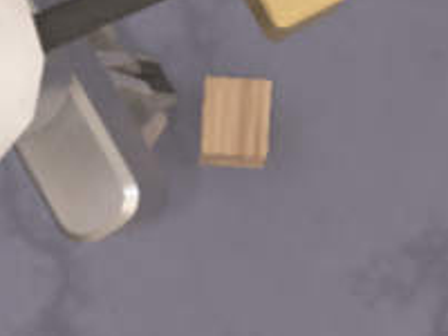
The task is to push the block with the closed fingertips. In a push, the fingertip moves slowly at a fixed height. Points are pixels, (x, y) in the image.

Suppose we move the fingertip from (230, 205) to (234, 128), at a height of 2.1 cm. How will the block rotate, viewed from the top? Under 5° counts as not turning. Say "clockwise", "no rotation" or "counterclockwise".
no rotation
